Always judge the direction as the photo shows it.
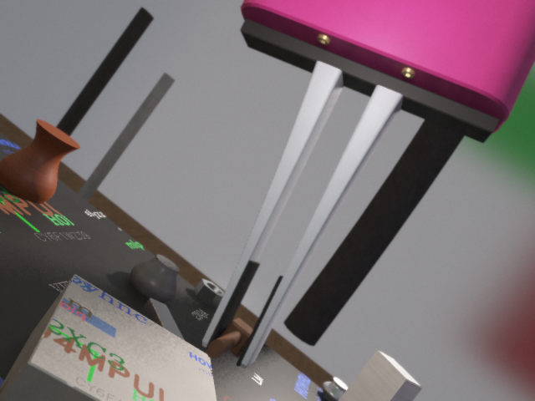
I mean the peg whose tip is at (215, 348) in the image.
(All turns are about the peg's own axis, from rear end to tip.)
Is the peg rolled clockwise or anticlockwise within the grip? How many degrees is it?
Clockwise, 11°
